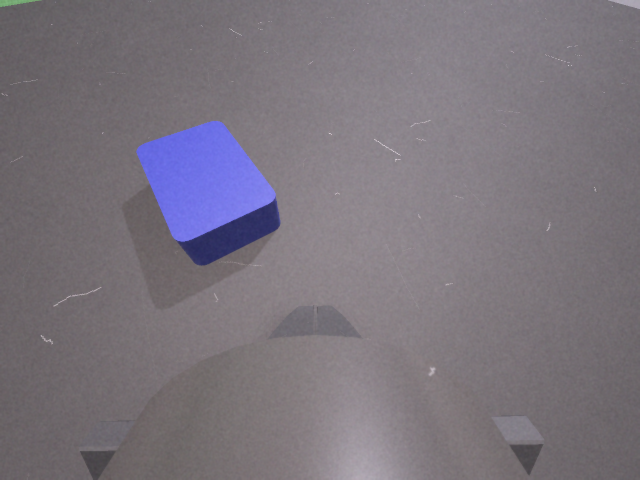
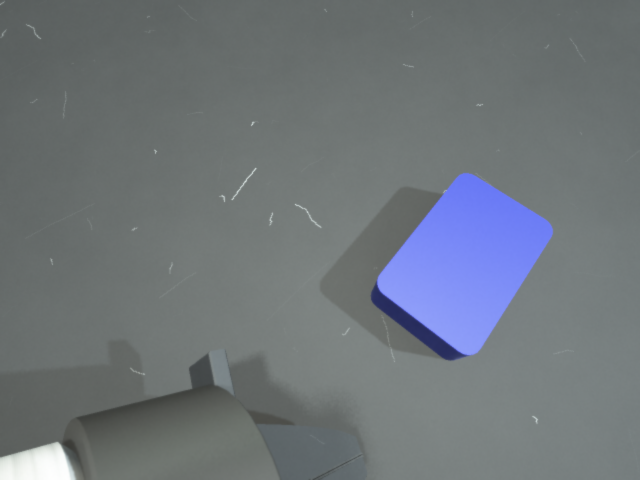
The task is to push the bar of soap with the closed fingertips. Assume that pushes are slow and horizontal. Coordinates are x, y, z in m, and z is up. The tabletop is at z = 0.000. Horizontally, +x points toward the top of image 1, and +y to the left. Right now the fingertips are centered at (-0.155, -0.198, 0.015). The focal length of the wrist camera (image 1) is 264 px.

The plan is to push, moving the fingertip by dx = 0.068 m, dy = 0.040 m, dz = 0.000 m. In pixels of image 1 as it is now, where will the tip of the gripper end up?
(240, 193)

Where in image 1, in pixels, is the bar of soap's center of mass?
(209, 186)

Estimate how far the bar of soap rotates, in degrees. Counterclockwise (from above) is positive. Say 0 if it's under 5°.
10

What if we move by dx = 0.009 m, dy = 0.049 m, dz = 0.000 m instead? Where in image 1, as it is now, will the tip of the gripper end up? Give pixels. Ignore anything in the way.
(193, 301)

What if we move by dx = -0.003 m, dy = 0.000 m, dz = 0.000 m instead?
(315, 331)

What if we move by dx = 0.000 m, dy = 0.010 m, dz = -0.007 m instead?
(289, 329)
